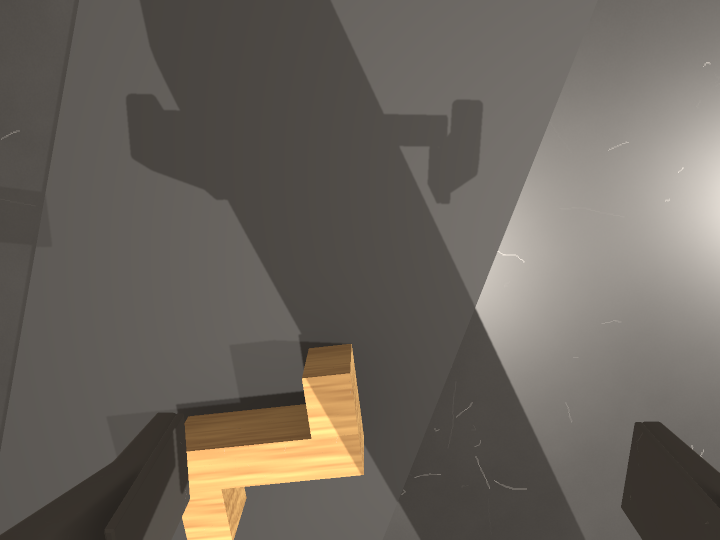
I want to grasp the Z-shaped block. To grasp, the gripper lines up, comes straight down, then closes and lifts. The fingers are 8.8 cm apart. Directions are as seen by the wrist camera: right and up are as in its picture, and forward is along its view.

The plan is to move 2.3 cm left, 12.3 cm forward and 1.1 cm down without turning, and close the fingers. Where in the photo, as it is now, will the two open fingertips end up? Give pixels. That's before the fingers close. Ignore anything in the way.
(222, 385) and (432, 389)

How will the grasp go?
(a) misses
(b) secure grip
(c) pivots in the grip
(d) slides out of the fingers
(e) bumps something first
a
